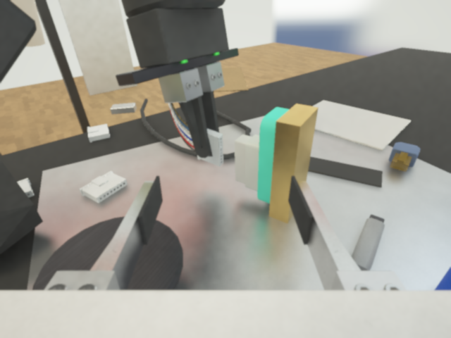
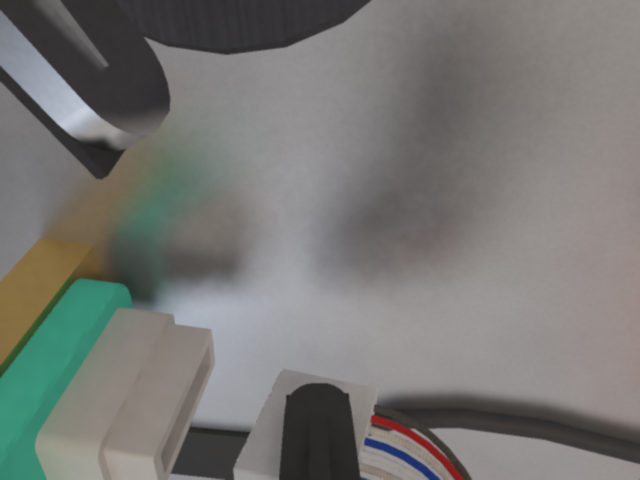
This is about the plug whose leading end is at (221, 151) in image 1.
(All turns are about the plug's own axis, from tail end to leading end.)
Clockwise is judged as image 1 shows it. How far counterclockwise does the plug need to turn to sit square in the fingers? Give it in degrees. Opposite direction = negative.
-9

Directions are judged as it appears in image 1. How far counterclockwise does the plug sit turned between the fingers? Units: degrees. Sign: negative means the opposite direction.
9

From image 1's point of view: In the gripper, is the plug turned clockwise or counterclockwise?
counterclockwise

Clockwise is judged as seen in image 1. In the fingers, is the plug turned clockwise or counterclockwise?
counterclockwise
